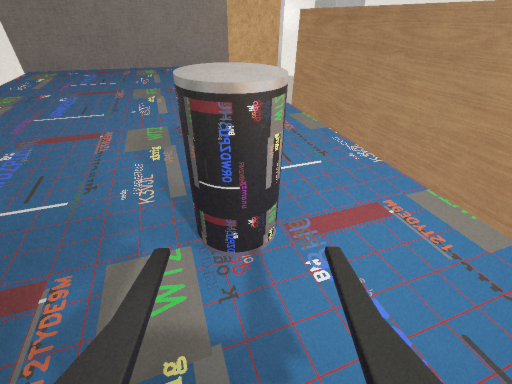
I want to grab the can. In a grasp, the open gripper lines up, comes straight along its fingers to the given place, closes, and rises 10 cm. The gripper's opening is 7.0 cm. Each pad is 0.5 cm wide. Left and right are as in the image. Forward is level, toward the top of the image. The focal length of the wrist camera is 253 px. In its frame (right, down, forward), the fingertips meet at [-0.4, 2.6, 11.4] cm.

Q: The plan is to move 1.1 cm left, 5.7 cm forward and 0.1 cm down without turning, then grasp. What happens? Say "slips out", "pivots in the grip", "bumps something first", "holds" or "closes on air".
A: slips out

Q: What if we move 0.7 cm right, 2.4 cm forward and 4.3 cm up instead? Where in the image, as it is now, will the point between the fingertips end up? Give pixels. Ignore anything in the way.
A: [265, 139]

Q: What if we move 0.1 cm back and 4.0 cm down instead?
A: [248, 303]

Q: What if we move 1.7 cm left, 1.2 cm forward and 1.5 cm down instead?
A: [216, 252]

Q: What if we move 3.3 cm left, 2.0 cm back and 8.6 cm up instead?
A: [75, 20]

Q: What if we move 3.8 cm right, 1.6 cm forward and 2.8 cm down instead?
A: [315, 264]

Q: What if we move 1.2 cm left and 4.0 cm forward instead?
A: [229, 197]

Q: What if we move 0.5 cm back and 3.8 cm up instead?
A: [247, 185]

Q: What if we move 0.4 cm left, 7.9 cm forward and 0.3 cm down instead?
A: [245, 169]
